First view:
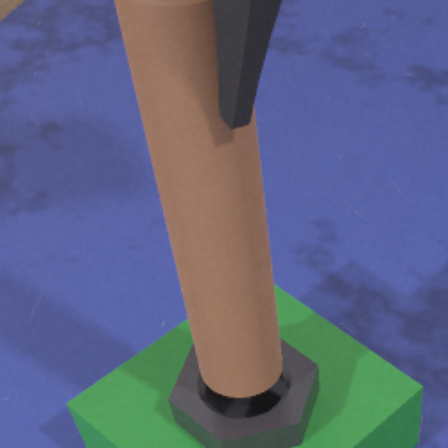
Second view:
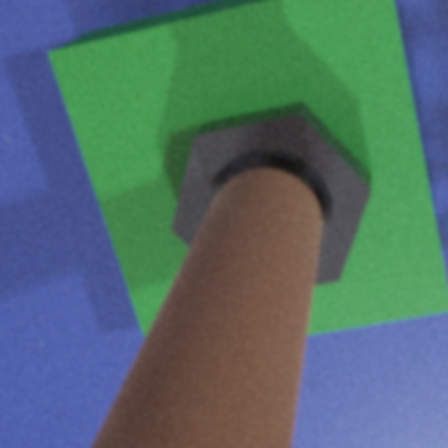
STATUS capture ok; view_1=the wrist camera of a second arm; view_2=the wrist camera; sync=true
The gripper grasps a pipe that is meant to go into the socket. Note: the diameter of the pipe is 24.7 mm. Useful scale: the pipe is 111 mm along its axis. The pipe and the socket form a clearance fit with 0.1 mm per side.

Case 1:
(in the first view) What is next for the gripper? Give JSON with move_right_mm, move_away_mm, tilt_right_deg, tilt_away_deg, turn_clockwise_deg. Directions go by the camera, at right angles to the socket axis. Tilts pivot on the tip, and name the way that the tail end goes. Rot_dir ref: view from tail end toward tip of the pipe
{"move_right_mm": 0.0, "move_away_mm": 0.0, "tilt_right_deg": 0, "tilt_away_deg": 0, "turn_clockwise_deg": 0}

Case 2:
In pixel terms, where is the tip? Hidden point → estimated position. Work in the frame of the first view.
(241, 366)

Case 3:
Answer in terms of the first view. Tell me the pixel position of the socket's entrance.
(244, 381)

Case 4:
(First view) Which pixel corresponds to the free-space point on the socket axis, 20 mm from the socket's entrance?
(236, 335)

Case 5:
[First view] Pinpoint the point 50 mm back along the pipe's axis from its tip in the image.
(218, 230)

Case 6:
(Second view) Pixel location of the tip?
(265, 222)

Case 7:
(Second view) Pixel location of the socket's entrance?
(269, 210)

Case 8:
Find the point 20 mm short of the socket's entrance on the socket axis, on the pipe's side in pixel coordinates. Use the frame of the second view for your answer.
(258, 245)

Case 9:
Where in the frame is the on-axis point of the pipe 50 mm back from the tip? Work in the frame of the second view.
(231, 332)

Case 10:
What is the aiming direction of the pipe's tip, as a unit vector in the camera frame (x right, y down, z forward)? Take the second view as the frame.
[0.08, -0.36, 0.93]

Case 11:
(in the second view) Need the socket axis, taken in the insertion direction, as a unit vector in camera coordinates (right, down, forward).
[0.09, -0.37, 0.92]

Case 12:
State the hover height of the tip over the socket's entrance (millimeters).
7.2 mm

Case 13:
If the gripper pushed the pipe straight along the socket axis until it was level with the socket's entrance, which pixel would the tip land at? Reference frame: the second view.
(269, 210)

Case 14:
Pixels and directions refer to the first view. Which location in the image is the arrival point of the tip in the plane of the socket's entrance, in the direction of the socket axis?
(244, 382)

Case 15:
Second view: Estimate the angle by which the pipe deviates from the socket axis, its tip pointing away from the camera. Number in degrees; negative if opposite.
0

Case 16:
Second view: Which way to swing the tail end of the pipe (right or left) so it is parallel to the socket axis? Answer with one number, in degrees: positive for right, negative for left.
0
